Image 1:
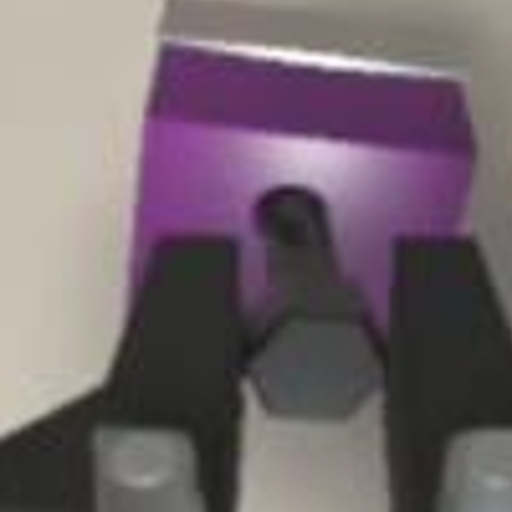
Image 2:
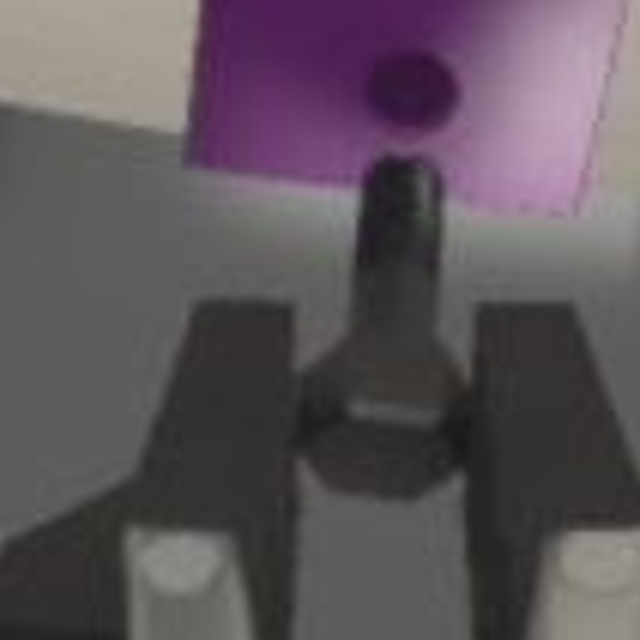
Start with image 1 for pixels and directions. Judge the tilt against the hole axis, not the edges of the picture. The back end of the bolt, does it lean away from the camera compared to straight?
No
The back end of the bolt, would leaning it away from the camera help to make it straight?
Yes
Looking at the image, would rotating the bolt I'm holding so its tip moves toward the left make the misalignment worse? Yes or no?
Yes
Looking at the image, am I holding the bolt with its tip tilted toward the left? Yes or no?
Yes
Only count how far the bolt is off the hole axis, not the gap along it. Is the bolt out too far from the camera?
No
